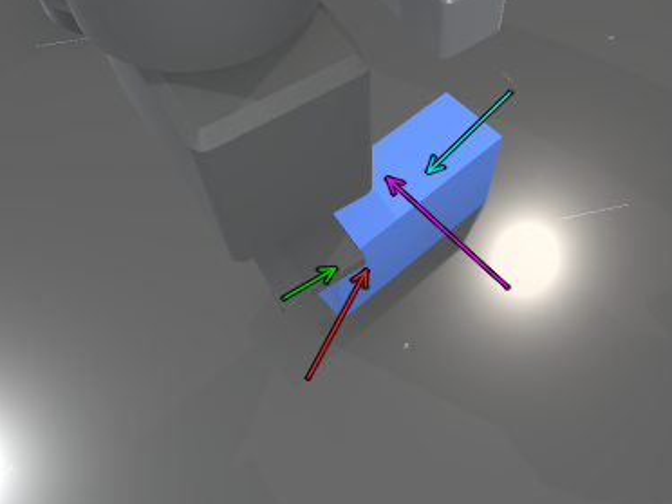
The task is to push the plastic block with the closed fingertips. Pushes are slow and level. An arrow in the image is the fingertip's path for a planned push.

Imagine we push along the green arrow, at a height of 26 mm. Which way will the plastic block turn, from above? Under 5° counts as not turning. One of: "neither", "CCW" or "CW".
neither
